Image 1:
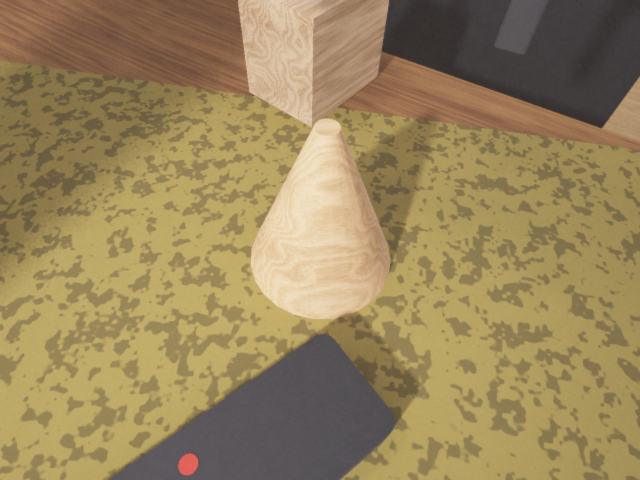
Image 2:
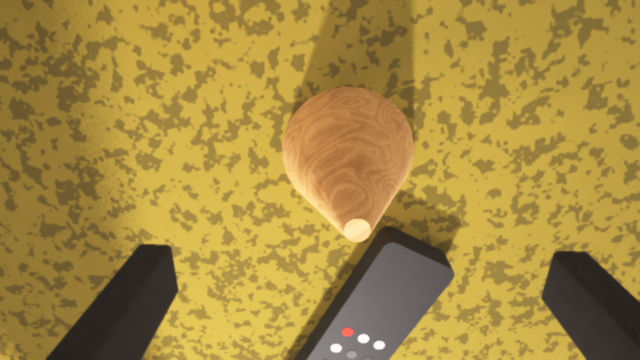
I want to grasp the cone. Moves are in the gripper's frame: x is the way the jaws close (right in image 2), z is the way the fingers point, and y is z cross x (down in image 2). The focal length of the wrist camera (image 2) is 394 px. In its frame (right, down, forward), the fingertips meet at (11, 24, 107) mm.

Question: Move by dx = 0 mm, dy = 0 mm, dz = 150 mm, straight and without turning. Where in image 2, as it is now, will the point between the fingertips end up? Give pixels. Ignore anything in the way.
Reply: (342, 124)

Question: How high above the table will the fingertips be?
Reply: -20 mm

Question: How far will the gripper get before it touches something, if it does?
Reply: About 131 mm

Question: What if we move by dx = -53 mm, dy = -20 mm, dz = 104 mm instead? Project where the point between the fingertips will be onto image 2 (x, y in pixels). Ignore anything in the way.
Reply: (239, 108)

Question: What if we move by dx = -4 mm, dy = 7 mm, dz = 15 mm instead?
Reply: (340, 258)

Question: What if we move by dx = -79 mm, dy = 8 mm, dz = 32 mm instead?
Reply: (130, 230)
